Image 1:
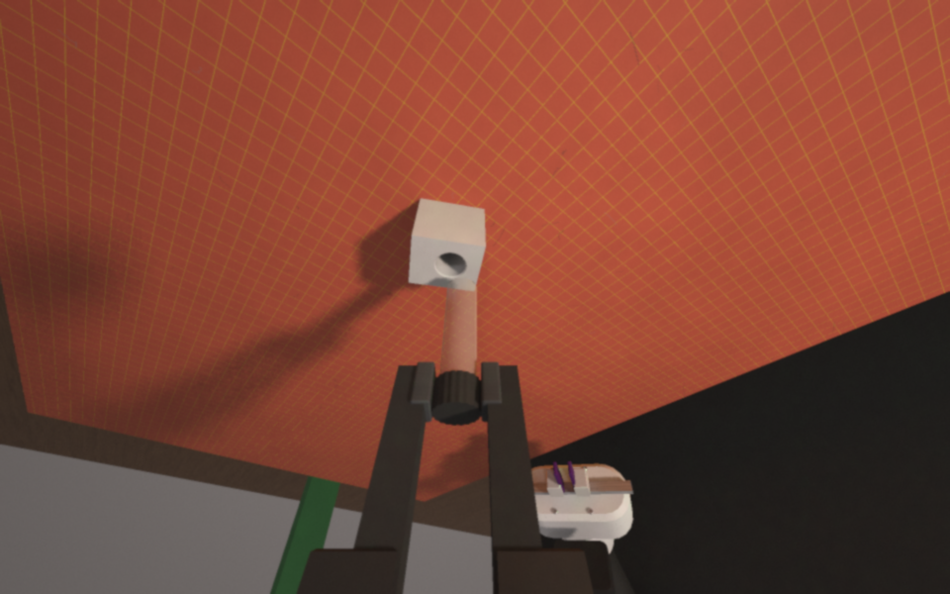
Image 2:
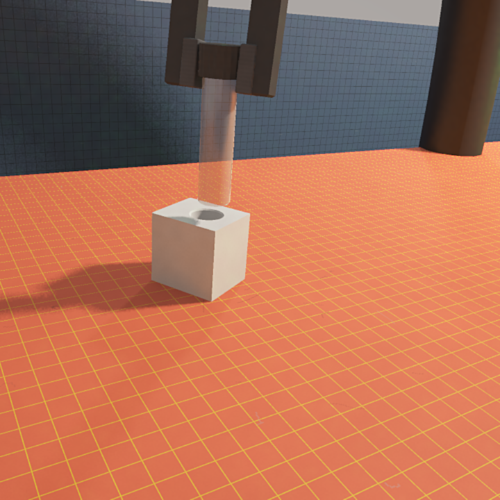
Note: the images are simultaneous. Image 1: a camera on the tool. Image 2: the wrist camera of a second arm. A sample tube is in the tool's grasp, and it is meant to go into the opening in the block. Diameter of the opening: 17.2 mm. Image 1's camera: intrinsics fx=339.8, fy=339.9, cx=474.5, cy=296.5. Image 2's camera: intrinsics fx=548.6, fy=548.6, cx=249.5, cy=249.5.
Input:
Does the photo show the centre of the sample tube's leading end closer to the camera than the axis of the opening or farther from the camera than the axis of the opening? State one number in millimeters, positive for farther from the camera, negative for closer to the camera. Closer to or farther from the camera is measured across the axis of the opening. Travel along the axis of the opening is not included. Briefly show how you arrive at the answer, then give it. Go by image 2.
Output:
Image 2: tip at [213, 202], opening at [206, 214]
Image 1: tip at [461, 287], opening at [450, 265]
Let g be the gap along the axis, d the offset away from image 2's camera, and s the offset to the right in image 2
s ≈ 3.3 mm
In image 2 it looks 6.4 mm out along the axis: 0.94 g + 0.34 d = 6.4
In image 1 it looks 11.6 mm out along the axis: 0.63 g - 0.68 d - 0.38 s = 11.6
Solving: g = 10.2 mm, d = -9.4 mm
Answer: -9.4
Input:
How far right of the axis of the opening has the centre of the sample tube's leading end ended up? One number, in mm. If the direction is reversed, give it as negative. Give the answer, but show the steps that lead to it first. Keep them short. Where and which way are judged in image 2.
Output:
Tip at [213, 202], opening at [206, 214]
Gap along the axis ≈ 10.2 mm
Pushed straight in, it lands at [212, 220]
Its miss has a component of 6.3 px right
Scale that way ≈ 1.91 px/mm
Offset = 6.3 / 1.91 = 3.3 mm
Answer: 3.3
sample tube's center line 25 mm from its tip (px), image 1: [460, 320]
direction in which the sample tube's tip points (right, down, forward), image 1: [0.00, -0.70, 0.71]
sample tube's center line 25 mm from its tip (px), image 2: [216, 153]
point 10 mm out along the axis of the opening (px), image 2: [207, 196]
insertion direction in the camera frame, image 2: [-0.08, 0.92, 0.39]
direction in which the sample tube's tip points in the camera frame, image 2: [-0.08, 0.92, 0.39]
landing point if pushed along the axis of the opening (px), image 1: [462, 275]
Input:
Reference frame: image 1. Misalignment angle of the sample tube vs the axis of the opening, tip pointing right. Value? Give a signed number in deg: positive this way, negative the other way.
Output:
0
